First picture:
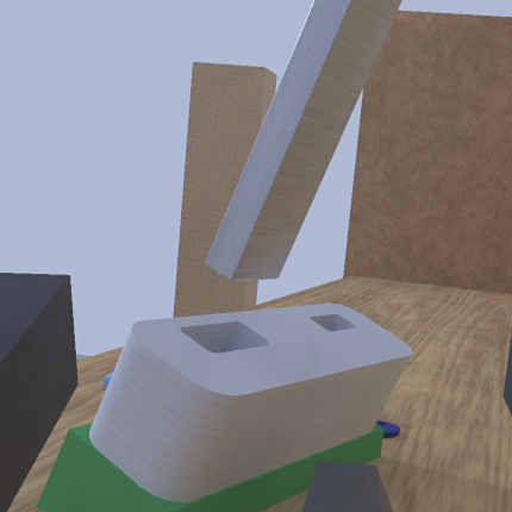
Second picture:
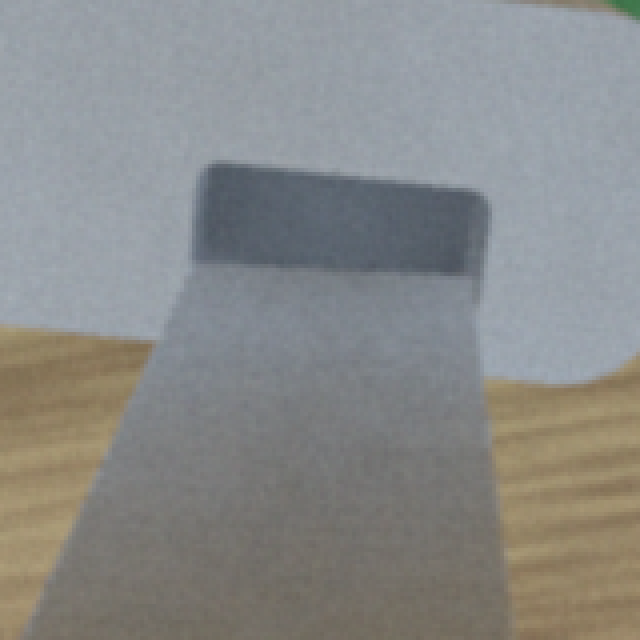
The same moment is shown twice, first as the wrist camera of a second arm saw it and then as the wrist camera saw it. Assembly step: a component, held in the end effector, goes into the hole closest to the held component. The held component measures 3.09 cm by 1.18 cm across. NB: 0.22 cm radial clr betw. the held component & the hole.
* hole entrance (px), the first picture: (227, 336)
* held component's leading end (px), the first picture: (242, 273)
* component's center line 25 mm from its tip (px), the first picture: (271, 203)
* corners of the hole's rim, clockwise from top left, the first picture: (176, 327), (239, 320), (273, 344), (212, 354)
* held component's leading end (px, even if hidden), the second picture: (329, 321)
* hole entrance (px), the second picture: (339, 244)
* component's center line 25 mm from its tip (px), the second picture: (321, 377)
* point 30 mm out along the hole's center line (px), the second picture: (339, 291)
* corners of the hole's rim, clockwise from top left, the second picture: (197, 158), (494, 192), (476, 327), (186, 296)
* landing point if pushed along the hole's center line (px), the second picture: (330, 285)
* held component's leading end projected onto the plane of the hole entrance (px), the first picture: (217, 328)
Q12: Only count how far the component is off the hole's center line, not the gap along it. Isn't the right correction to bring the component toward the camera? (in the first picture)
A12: Yes
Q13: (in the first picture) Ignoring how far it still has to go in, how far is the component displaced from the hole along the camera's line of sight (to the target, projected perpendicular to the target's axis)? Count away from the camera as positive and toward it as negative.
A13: +3.0 mm
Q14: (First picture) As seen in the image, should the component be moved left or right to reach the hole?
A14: Right
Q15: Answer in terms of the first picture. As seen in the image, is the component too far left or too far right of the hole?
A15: Too far left
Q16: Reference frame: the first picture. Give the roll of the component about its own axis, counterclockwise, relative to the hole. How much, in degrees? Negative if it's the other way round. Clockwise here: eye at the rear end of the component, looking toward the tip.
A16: 4
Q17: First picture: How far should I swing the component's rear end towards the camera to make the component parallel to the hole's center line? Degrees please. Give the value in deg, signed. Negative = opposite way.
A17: 2
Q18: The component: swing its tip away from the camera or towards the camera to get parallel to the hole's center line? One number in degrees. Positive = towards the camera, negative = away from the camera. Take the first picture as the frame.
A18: -2
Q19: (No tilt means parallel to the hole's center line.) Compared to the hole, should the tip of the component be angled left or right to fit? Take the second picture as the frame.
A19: Left.
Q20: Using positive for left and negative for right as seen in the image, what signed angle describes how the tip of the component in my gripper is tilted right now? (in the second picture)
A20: -2°
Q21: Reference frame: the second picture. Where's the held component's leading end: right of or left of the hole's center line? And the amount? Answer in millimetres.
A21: left, 1.1 mm
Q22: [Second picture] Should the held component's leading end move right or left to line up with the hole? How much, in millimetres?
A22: right, 1.1 mm
